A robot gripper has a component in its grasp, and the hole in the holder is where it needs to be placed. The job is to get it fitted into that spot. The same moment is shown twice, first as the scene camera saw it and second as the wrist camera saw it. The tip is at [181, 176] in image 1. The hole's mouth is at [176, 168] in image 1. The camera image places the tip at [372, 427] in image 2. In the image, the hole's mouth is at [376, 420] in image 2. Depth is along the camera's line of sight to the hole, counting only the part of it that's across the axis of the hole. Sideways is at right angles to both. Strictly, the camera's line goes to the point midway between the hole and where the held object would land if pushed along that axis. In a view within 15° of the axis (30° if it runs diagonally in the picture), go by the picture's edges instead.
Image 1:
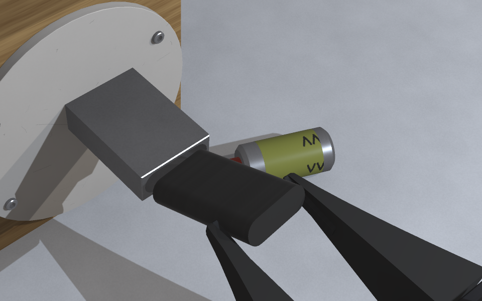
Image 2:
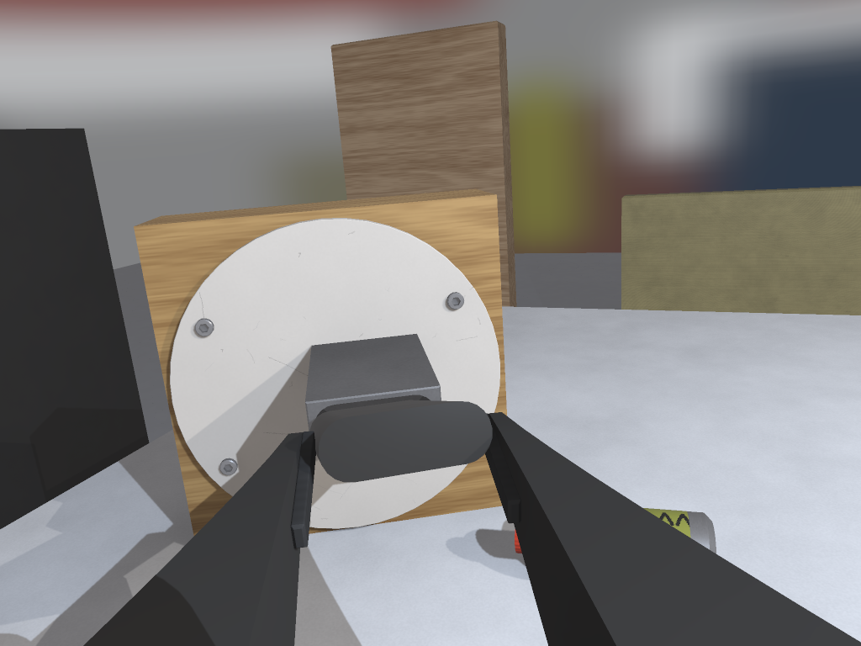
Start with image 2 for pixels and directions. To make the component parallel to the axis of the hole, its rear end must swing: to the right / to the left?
left

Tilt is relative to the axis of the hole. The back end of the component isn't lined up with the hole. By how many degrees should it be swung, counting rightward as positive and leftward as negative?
-7°

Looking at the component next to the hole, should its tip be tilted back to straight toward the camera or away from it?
Its tip should be tilted back toward the camera.

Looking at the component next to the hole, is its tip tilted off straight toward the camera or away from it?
Its tip is tilted off away from the camera.

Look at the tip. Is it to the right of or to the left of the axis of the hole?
left

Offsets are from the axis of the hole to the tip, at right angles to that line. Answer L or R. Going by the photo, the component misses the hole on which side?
L

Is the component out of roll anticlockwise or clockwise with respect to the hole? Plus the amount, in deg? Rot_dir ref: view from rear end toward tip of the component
0°
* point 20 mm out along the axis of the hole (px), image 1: [209, 198]
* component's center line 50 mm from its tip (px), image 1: [275, 214]
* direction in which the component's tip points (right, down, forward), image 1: [-0.72, -0.26, 0.64]
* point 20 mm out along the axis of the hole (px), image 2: [381, 454]
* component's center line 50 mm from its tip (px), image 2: [407, 440]
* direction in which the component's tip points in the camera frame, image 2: [-0.21, 0.11, 0.97]
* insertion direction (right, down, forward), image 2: [-0.14, -0.25, 0.96]
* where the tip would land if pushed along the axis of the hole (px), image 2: [371, 420]
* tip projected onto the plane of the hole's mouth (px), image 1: [174, 169]
